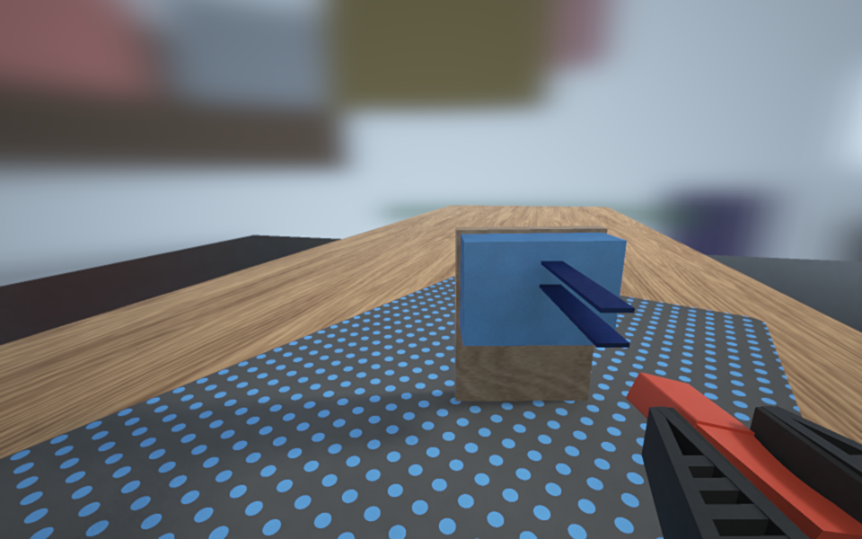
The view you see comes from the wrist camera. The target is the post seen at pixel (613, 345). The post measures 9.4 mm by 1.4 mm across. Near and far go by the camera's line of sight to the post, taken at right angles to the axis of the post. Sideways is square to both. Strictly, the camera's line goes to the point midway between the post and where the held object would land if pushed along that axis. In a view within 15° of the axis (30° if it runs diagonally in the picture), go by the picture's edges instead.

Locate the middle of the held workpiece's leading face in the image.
(656, 390)
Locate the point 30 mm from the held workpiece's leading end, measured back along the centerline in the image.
(787, 501)
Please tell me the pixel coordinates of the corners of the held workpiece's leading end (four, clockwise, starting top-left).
(638, 371), (688, 383), (673, 408), (624, 397)
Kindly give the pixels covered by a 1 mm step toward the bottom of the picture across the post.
3.6
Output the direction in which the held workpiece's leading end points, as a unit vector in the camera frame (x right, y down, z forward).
[-0.14, -0.31, 0.94]
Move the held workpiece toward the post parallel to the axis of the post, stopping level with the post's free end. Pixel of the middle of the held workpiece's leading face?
(625, 360)
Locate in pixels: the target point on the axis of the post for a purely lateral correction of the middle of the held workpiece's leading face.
(642, 372)
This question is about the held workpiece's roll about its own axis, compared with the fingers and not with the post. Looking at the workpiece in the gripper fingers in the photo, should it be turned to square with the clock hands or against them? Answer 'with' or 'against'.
against
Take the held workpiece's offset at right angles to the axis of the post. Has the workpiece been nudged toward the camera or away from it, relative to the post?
Away from it
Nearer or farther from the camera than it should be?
farther
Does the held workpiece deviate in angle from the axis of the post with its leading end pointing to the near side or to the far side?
near side
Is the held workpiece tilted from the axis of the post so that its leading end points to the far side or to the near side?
near side
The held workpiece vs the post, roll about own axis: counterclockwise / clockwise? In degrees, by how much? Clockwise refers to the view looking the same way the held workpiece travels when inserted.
clockwise, 19 deg
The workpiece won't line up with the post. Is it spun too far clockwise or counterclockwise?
It's spun 19° too far clockwise.
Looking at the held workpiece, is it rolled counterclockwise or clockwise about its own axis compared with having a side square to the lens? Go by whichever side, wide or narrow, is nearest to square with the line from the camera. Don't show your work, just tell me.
counterclockwise
